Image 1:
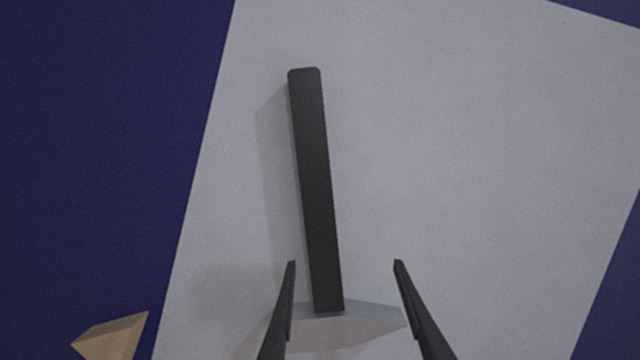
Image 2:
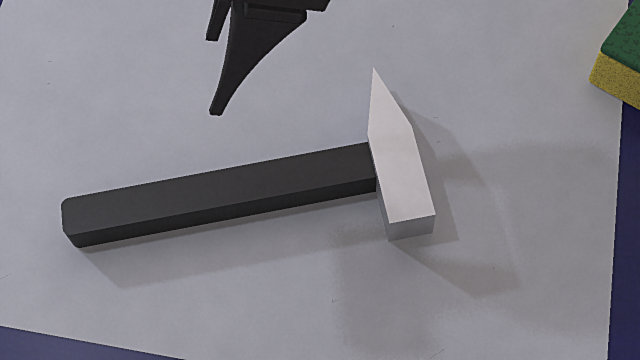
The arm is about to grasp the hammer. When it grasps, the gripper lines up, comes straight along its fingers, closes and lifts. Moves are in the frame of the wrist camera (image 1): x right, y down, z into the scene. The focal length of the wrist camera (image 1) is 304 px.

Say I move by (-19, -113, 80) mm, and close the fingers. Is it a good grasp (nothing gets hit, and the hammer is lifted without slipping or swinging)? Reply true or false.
false

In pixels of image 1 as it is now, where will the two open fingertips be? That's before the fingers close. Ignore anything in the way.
(277, 70) and (337, 69)

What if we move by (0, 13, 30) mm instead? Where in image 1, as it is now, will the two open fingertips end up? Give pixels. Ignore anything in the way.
(300, 272) and (379, 272)

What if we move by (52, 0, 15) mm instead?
(407, 256) and (495, 255)

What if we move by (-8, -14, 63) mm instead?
(290, 215) and (356, 214)

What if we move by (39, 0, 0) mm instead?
(386, 264) and (484, 263)

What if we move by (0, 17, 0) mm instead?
(295, 304) and (393, 303)

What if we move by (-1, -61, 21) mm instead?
(296, 132) and (380, 131)

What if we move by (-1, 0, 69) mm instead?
(303, 235) and (367, 234)
